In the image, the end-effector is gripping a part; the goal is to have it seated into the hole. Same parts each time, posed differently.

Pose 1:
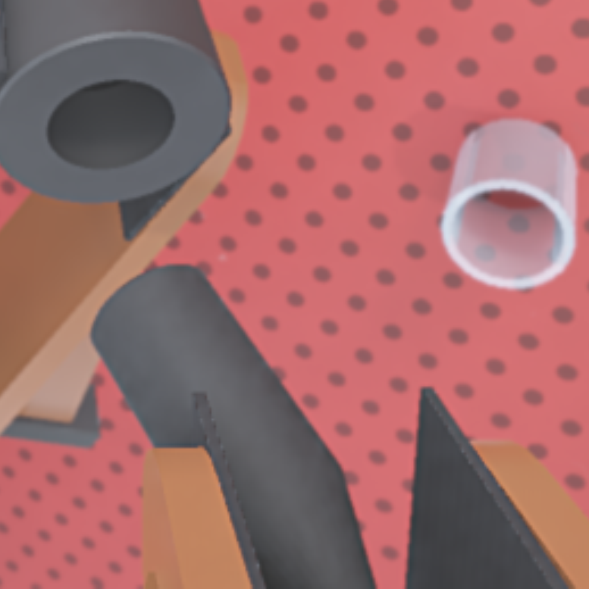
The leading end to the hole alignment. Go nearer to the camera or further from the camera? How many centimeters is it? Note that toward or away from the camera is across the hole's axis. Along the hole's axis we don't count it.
0.19 cm nearer
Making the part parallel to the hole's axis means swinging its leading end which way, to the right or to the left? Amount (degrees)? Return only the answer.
19° right
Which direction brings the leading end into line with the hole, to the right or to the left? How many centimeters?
0.04 cm right
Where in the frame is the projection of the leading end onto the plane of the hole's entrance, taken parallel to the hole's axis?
(110, 139)

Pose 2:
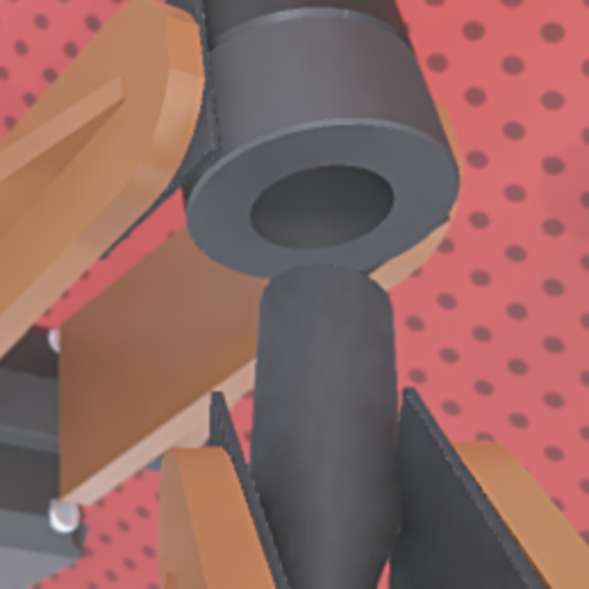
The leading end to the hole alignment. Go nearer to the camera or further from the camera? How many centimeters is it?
0.50 cm nearer
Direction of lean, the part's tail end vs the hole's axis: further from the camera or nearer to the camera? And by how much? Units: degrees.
14° nearer
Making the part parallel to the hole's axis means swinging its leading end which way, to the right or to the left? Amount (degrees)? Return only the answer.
10° left
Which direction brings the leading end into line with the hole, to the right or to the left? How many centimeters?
0.18 cm right
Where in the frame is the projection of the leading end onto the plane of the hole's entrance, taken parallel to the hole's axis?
(310, 241)

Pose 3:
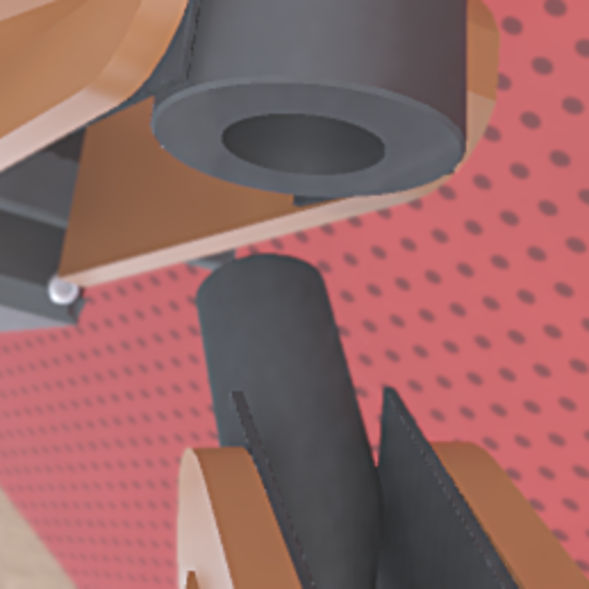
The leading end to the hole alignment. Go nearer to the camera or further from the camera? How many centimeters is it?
1.46 cm nearer
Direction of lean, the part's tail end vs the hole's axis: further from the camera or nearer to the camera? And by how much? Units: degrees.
22° nearer
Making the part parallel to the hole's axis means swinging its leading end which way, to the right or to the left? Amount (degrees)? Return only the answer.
14° right
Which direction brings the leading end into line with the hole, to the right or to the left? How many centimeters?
0.27 cm right
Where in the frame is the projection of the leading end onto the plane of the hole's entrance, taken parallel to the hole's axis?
(266, 200)

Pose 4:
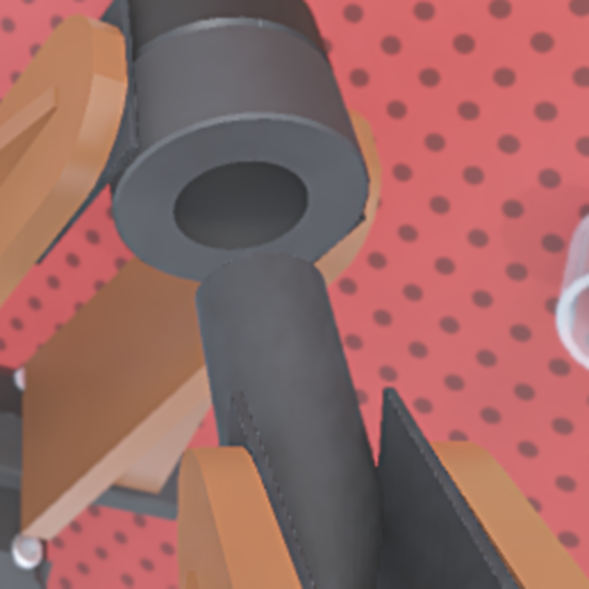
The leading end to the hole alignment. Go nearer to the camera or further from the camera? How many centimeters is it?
0.00 cm
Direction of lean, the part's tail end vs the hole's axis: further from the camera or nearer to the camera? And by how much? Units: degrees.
0°
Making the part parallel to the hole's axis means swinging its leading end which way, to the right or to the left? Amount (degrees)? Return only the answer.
0°
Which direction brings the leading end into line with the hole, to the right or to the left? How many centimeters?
0.00 cm
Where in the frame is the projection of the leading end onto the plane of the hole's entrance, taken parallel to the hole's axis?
(240, 207)

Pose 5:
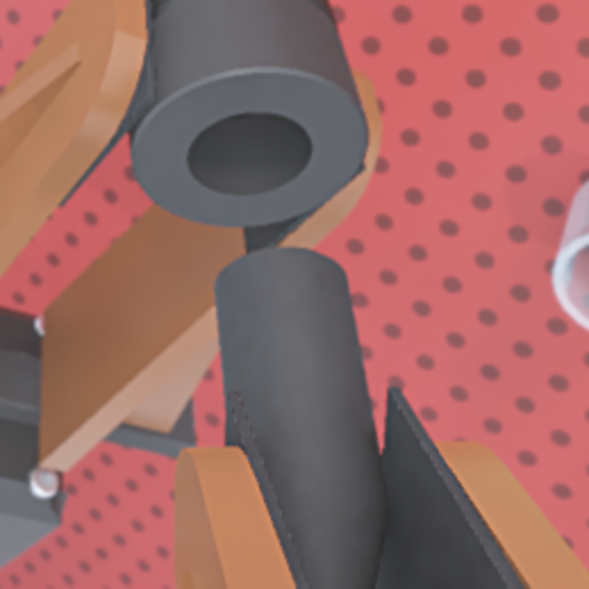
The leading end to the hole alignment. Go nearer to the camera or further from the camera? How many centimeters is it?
0.51 cm further
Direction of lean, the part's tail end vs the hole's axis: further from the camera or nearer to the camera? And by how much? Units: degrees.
2° further
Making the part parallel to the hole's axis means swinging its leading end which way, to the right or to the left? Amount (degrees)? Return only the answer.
3° left
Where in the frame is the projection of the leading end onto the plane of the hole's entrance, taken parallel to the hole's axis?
(247, 123)

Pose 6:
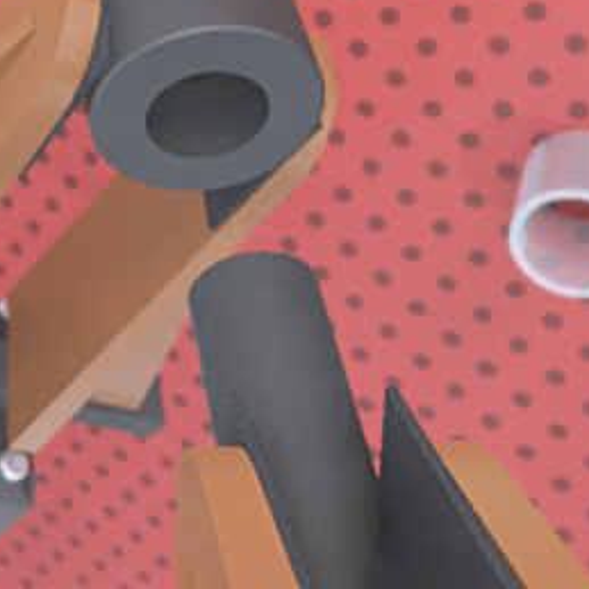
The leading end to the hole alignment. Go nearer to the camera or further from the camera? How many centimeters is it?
0.05 cm further
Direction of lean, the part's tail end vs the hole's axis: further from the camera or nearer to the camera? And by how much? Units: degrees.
0°
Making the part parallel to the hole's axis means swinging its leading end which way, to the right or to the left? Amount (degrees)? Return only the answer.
0°
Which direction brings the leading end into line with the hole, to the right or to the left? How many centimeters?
0.03 cm left
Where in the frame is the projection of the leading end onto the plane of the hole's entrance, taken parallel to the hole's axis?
(208, 112)

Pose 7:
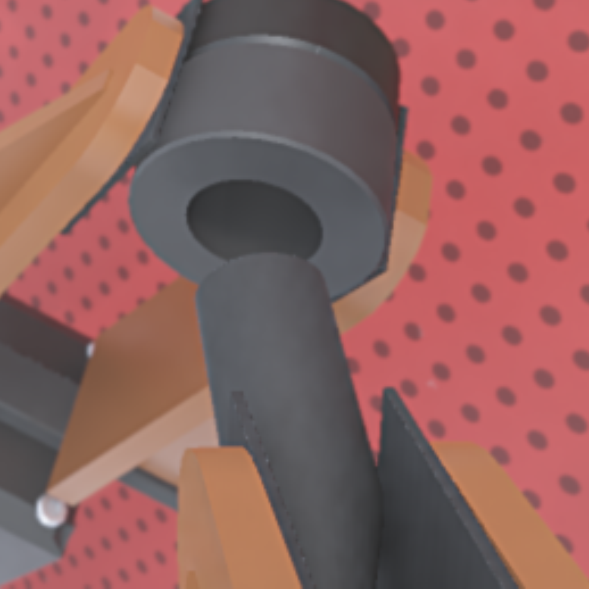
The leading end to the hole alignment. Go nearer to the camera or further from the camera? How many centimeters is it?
0.11 cm further
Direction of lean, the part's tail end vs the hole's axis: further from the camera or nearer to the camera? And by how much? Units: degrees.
1° nearer
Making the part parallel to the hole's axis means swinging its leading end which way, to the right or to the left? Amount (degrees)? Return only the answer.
18° right
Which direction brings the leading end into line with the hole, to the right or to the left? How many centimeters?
0.16 cm left
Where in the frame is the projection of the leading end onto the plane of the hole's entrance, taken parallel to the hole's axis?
(270, 222)

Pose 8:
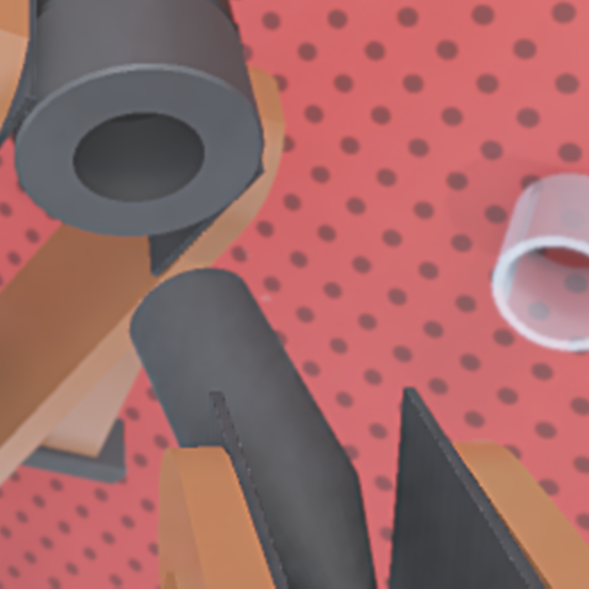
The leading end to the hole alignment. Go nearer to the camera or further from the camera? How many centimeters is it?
0.44 cm nearer
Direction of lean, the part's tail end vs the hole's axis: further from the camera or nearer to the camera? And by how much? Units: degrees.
3° nearer
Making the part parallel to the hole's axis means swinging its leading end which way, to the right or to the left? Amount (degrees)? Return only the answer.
15° right
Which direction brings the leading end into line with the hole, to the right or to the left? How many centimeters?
0.25 cm left
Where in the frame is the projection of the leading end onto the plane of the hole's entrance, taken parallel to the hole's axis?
(167, 184)
